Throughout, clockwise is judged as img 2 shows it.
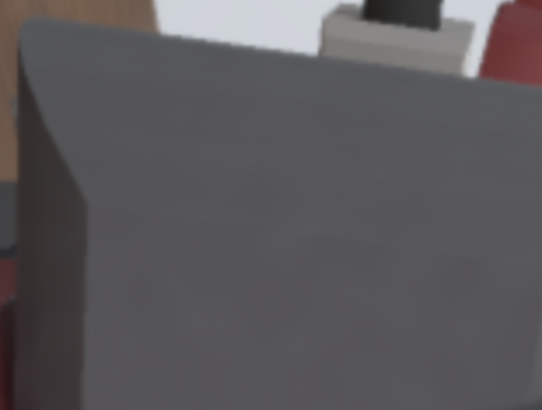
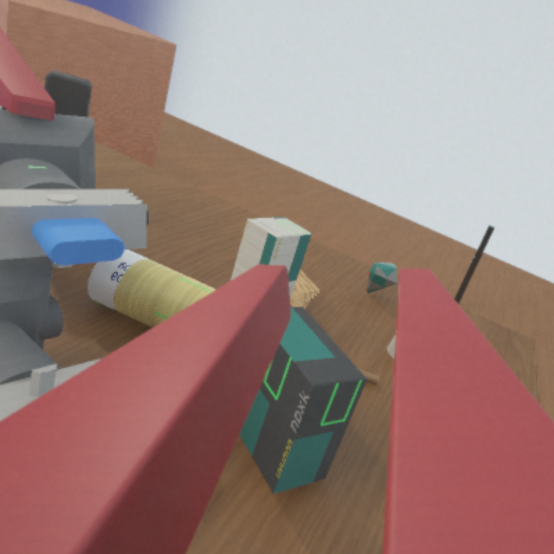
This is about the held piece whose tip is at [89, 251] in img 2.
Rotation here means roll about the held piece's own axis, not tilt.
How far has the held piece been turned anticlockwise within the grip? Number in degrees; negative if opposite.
7
